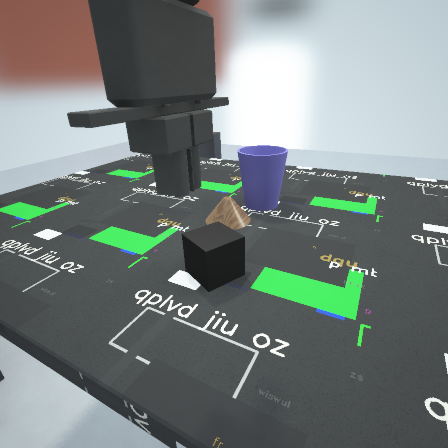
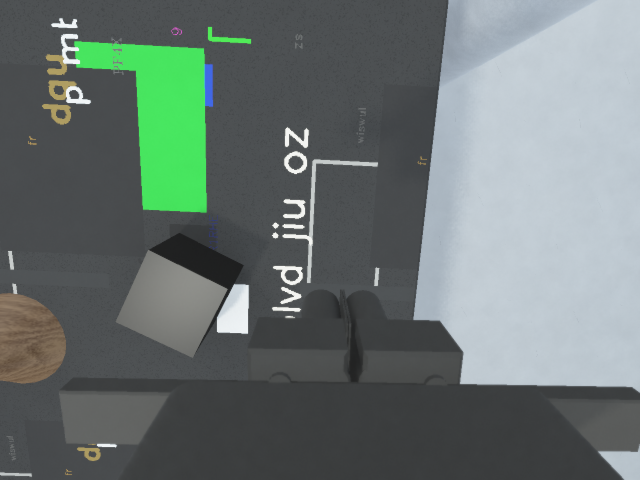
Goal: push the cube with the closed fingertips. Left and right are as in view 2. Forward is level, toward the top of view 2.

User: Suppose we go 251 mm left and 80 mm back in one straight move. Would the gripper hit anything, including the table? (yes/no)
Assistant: no
